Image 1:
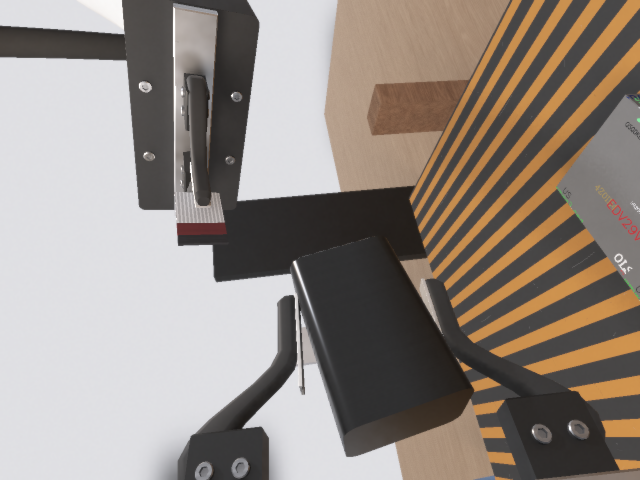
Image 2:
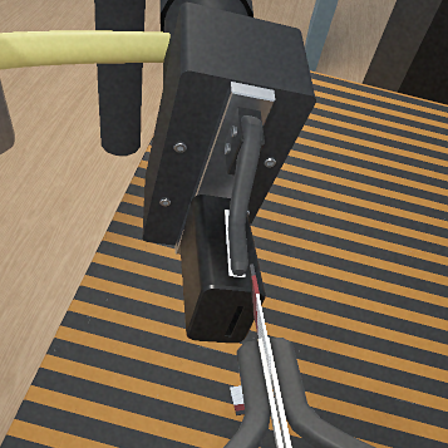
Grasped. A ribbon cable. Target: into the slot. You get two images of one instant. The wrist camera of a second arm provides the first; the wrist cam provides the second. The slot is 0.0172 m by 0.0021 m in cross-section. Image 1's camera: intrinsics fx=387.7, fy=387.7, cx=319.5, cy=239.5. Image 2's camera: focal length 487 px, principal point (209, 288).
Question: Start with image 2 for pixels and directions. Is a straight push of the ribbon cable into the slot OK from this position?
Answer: Not yet. Turn the ribbon cable 20° clockwise, as seen from its tail end. Shift the ribbon cable 7 mm left and 43 mm away from the camera. Then push it straight in.

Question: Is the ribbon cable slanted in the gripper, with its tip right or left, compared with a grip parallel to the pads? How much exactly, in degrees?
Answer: 0°
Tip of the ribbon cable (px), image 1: (203, 244)
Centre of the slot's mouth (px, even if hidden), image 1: (345, 274)
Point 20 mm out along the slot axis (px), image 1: (327, 233)
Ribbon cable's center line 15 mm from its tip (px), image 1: (200, 214)
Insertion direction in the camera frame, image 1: [0.29, 0.69, -0.66]
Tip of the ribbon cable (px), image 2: (252, 285)
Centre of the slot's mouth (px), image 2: (234, 322)
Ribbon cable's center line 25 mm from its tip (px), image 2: (268, 364)
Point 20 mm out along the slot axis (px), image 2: (241, 369)
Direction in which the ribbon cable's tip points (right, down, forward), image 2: [-0.09, -0.74, 0.66]
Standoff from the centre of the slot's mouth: 21 mm
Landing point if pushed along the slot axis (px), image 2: (241, 232)
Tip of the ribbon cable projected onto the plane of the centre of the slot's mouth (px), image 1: (210, 294)

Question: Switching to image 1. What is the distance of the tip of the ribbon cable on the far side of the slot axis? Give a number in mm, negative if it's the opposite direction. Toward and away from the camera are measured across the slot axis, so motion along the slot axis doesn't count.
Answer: -10
